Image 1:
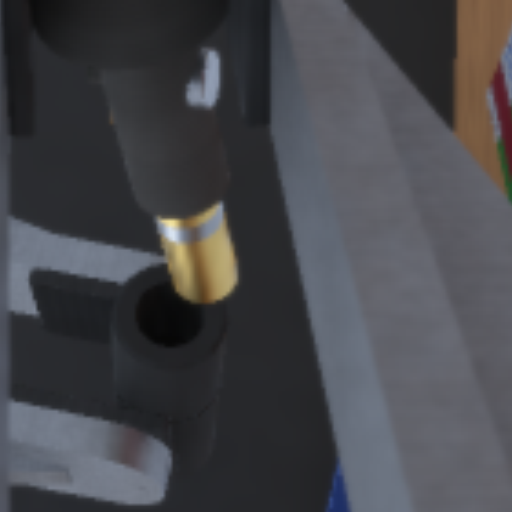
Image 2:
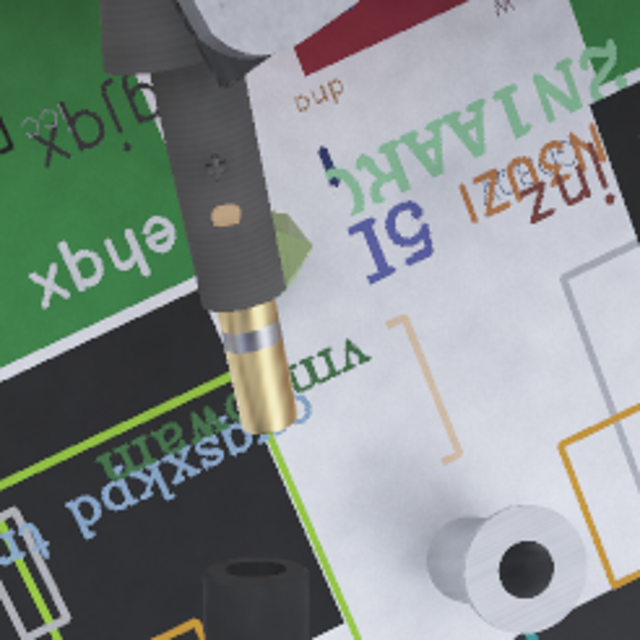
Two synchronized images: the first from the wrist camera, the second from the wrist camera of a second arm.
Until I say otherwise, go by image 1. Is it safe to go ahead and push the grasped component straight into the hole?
Not yet. Tilt the grasped component's tail end 12 degrees to the right and 14 degrees nearer to the camera, pivoting on its leading end. Shift the grasped component 2.6 mm to the left and 2.0 mm further from the camera. Then push it straight in.
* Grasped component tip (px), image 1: (205, 278)
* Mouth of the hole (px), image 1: (169, 314)
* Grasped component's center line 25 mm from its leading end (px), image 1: (146, 46)
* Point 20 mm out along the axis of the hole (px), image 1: (175, 205)
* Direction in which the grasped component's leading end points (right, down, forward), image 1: [0.22, 0.70, 0.67]
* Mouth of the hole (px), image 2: (255, 568)
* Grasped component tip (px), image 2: (270, 422)
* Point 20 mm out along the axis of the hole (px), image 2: (252, 329)
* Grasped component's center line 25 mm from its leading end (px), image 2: (206, 116)
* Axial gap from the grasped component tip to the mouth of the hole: 12.1 mm
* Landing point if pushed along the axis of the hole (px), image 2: (271, 560)
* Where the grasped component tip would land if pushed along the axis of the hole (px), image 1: (200, 339)
